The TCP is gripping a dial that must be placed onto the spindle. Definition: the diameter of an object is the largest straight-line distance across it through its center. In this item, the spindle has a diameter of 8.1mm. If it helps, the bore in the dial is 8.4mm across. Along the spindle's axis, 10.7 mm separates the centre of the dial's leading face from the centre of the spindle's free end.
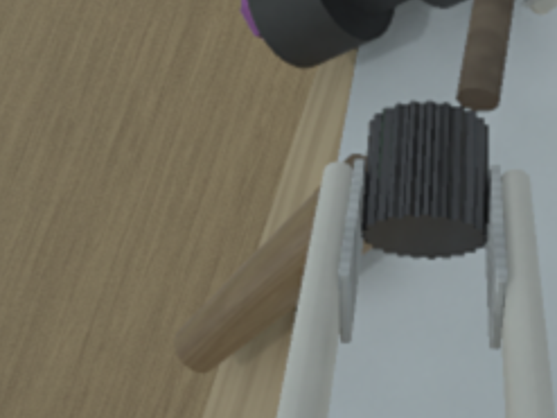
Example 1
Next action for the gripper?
Tilt the dial's rear end 8 degrees to the left and 3 degrees nearer to the camera, pivoting on its leading end. Shift the dial 7.5 mm to the right and 5.2 mm further from the camera. Then guide it straight on.
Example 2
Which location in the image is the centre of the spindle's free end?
[477, 100]
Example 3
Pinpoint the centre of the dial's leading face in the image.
[429, 128]
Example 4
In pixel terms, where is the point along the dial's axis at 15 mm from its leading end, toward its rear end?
[425, 212]
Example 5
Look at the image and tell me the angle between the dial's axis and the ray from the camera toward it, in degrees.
64 degrees
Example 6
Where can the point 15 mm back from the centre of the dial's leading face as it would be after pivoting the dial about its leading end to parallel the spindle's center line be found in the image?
[413, 208]
